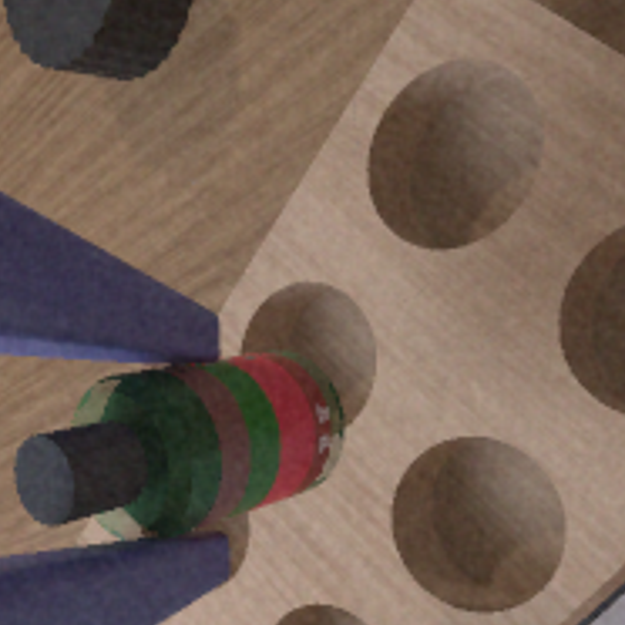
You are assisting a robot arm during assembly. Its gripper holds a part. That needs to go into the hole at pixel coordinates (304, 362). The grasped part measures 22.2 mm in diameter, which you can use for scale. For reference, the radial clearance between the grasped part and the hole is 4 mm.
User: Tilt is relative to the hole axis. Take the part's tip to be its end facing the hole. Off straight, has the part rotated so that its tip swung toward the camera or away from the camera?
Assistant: Toward the camera

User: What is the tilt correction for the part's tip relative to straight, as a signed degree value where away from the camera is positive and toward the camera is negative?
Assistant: +3°

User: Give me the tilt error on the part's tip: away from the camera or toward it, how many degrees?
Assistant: Toward the camera, 3°

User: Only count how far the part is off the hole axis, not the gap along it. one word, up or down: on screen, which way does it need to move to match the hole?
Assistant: up

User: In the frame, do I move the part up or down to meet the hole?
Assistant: up

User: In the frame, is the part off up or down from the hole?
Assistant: down

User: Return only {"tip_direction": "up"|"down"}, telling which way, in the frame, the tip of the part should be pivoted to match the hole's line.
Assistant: {"tip_direction": "down"}

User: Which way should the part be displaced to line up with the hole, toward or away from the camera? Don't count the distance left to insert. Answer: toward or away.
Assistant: away
